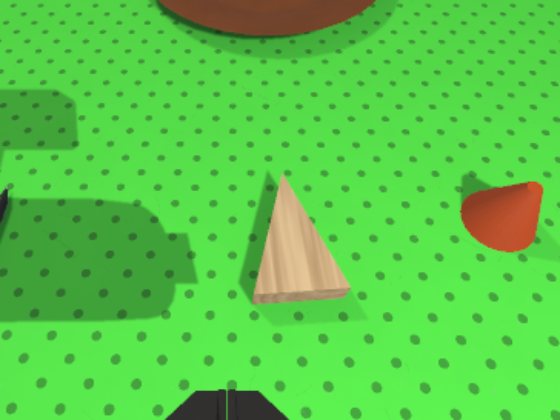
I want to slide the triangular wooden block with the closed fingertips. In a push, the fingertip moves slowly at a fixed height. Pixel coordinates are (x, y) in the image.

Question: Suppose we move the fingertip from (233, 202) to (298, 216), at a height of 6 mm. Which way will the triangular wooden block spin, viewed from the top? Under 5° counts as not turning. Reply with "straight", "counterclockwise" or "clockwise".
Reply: clockwise
